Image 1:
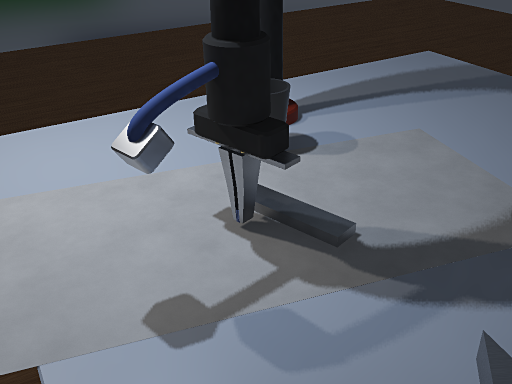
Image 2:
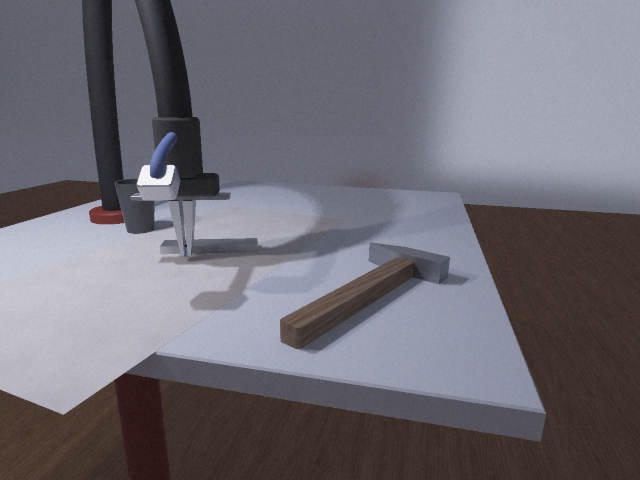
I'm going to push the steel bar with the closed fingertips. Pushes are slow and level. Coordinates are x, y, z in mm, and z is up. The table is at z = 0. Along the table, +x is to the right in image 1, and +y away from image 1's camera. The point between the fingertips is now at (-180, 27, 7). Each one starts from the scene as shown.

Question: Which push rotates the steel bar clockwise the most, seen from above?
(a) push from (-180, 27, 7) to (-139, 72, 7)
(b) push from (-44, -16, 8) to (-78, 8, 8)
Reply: (a)

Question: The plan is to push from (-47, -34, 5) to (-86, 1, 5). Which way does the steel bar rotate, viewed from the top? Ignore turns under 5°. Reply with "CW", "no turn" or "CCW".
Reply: no turn

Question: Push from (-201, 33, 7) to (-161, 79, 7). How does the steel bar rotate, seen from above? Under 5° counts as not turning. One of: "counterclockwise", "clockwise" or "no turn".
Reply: clockwise

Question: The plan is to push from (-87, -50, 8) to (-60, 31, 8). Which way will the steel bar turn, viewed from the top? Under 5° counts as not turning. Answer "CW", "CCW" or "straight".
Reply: CCW

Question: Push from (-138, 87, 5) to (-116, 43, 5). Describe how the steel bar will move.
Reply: It slides along with almost no turn.

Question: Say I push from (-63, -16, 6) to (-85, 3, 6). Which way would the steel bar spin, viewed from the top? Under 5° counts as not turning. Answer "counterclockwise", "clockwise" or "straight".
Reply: straight

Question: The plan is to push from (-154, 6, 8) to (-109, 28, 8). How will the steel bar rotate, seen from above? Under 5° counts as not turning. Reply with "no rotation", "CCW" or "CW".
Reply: CCW

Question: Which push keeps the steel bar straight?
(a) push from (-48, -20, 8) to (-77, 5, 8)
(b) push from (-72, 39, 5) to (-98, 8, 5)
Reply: (a)
